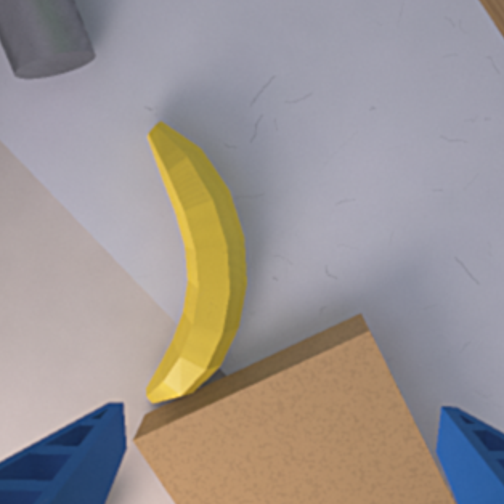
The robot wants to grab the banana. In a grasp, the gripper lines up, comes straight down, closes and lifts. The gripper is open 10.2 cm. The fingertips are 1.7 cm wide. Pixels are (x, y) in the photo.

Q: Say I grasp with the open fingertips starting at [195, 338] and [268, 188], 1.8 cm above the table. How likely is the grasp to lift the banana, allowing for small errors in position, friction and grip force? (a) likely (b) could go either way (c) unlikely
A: c
